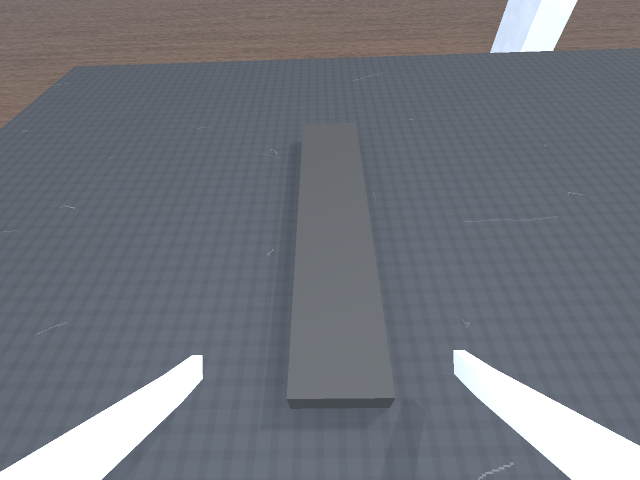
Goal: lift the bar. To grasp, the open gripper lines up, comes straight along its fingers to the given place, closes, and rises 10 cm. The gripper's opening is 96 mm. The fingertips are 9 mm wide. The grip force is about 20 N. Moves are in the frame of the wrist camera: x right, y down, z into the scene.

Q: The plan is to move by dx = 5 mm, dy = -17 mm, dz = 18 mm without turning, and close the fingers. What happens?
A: It slips out as the fingers close.

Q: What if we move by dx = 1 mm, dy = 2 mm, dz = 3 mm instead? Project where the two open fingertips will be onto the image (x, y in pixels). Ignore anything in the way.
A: (208, 369) and (452, 364)

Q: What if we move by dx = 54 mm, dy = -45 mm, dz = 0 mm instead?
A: (342, 250) and (594, 244)
